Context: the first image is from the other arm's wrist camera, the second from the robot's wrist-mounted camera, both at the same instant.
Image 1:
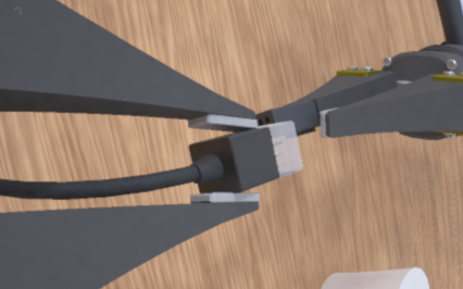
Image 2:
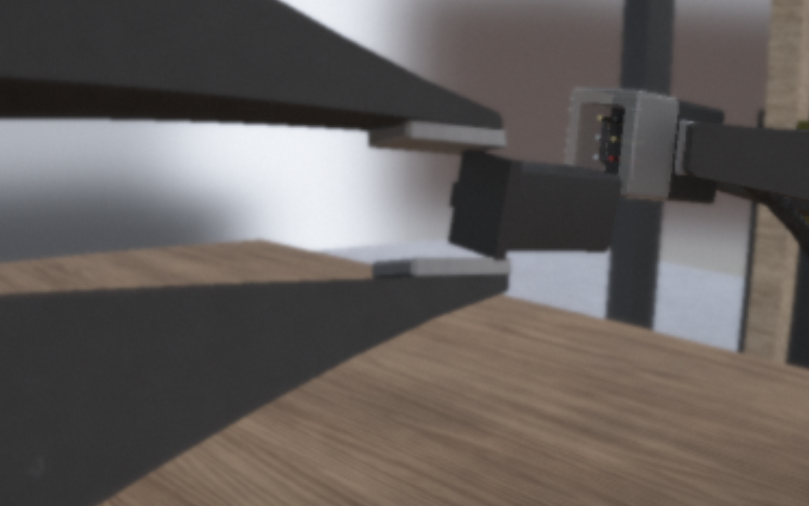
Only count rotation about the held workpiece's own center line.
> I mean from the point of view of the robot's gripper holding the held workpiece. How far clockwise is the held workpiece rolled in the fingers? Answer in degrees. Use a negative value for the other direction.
17.3
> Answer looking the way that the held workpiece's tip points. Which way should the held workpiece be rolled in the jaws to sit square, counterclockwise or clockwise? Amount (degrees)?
Counterclockwise, 17.3 degrees
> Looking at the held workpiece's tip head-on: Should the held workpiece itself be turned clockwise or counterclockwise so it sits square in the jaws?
Clockwise
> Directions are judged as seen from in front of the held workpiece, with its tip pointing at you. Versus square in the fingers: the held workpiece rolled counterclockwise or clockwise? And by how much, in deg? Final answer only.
Counterclockwise, 17.3 degrees
